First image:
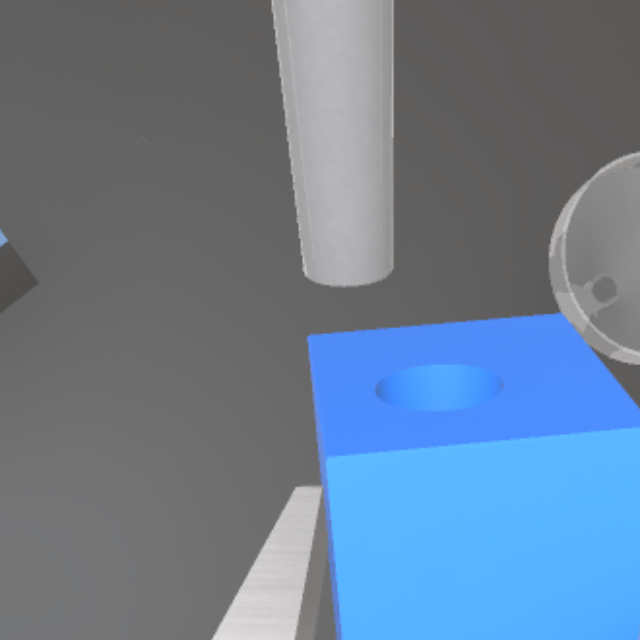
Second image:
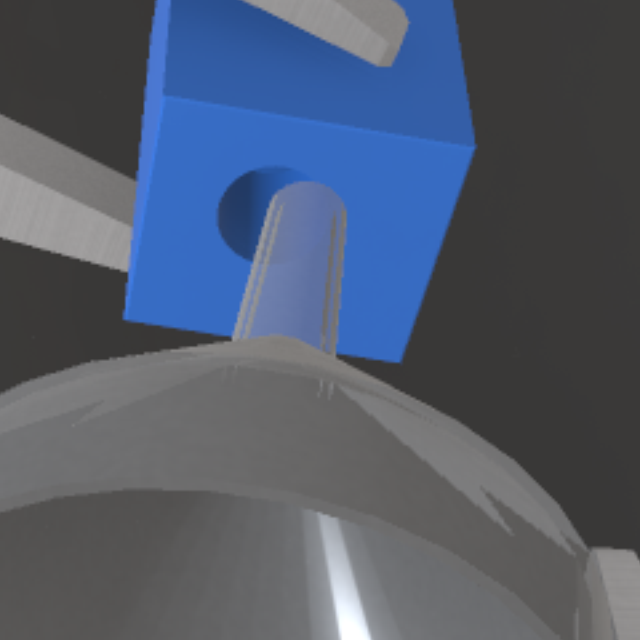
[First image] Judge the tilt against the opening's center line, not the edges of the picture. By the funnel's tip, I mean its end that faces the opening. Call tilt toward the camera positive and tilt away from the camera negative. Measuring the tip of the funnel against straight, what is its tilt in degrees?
-7°
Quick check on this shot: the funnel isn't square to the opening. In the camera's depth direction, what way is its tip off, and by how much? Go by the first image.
Away from the camera, 7°
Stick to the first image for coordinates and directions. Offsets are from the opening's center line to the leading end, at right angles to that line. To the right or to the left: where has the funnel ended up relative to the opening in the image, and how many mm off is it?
To the left, 7 mm
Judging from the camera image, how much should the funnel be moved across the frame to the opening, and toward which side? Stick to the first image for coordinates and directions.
7 mm toward the right
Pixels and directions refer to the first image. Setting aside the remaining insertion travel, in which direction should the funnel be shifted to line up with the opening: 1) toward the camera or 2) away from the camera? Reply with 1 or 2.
1
